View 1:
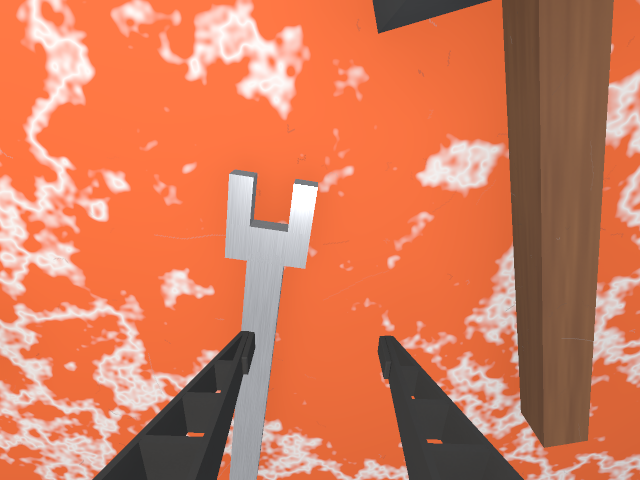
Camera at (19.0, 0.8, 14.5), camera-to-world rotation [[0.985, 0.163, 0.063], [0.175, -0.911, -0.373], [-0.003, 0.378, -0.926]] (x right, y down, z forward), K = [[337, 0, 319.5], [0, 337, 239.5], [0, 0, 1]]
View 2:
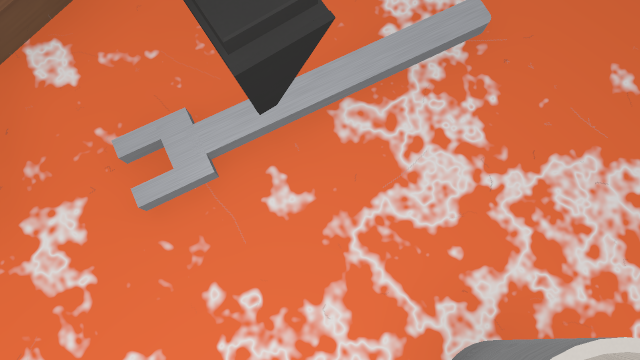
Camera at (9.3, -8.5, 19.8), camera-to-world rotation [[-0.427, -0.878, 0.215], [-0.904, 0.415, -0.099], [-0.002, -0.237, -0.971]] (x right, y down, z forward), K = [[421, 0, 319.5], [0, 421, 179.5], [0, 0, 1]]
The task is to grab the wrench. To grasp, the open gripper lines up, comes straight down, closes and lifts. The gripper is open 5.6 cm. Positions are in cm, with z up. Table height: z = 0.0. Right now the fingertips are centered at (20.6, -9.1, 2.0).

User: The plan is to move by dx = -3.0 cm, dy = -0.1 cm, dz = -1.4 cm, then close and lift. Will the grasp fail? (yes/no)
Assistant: no
